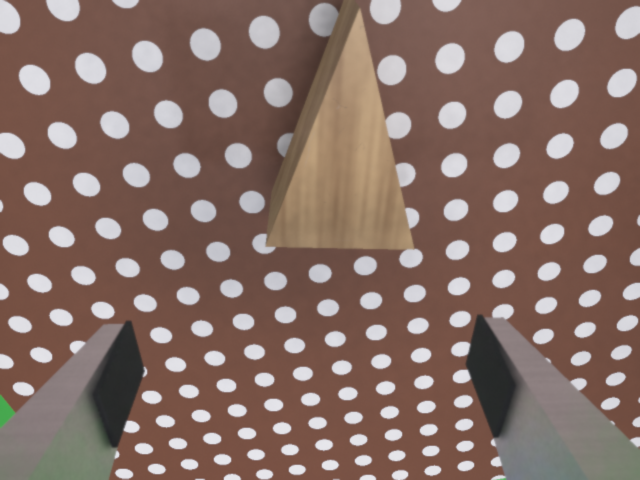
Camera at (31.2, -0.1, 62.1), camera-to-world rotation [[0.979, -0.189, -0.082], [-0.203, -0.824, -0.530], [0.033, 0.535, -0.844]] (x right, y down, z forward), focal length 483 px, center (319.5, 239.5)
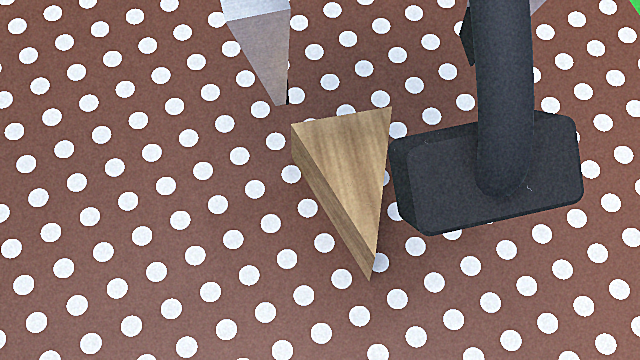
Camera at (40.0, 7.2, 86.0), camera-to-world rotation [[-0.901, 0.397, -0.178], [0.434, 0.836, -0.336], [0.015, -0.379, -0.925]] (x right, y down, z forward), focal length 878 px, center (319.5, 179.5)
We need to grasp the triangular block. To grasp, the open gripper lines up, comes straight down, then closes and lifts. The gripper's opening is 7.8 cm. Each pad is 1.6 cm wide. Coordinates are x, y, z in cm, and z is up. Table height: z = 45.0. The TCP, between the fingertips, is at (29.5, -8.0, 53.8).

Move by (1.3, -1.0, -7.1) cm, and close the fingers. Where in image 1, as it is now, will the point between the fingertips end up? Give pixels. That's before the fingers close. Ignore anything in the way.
(345, 218)

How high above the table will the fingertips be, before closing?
1.7 cm

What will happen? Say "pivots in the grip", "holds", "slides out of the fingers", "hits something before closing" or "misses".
holds

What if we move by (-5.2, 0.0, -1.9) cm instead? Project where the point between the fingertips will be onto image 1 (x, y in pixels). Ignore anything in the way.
(124, 326)

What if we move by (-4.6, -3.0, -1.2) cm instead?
(175, 411)

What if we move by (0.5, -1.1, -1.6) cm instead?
(331, 327)

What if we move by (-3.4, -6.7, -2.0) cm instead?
(251, 455)
